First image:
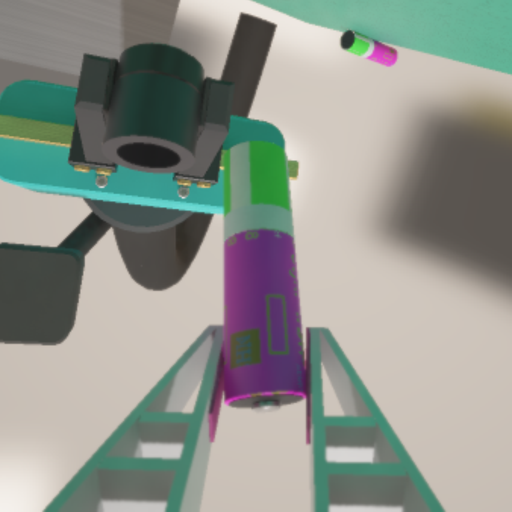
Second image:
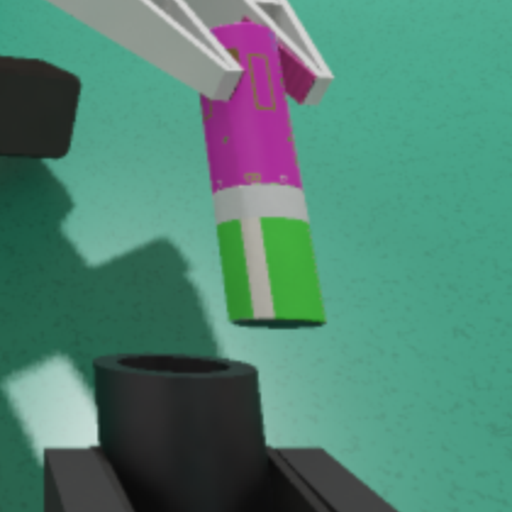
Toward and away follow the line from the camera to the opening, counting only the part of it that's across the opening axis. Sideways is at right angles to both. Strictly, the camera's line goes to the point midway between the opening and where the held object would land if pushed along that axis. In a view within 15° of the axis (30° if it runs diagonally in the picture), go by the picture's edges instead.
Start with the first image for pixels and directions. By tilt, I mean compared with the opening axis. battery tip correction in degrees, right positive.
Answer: 4
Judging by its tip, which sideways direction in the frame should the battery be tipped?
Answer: Right
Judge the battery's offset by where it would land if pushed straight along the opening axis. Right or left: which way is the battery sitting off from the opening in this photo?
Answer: right
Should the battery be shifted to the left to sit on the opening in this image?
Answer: Yes
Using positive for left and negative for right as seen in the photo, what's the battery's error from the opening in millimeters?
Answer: -24 mm
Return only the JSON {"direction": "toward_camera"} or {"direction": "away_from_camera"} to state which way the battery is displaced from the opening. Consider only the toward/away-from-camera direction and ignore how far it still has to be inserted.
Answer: {"direction": "toward_camera"}
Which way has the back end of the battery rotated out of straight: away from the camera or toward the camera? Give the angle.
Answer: Toward the camera, 10°
